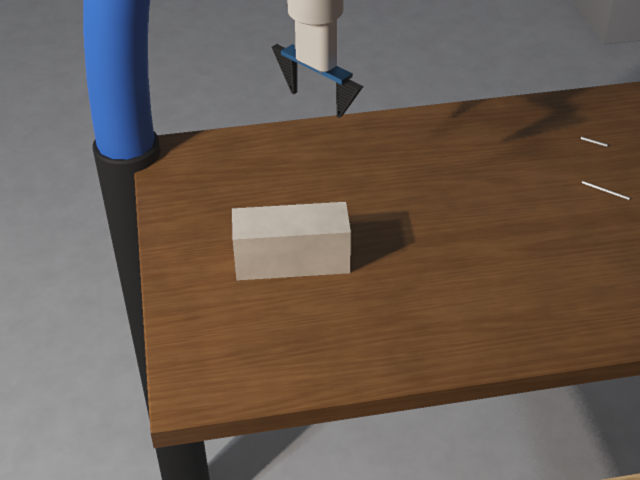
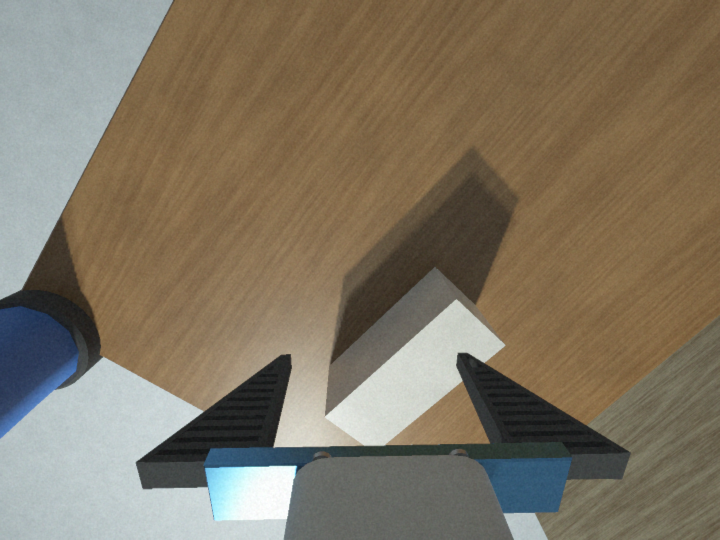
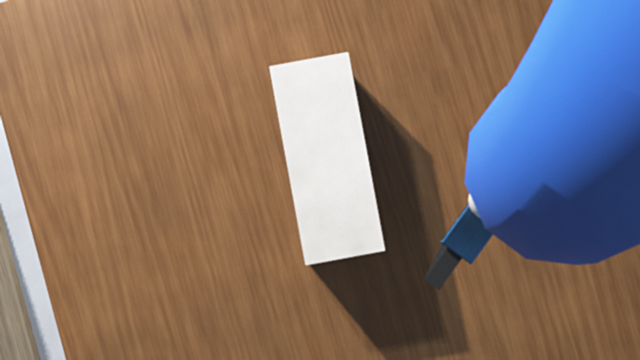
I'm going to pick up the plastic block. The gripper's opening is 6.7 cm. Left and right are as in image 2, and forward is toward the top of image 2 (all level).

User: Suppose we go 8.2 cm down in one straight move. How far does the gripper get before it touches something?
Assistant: All the way
